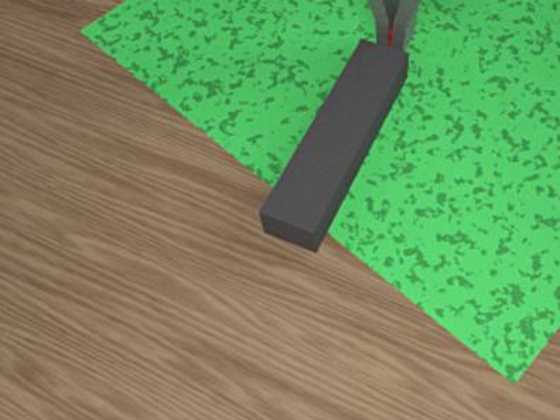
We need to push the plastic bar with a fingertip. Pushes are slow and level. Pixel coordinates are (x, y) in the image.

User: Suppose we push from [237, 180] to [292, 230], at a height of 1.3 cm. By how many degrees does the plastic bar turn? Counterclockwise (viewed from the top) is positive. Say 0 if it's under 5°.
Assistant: 18
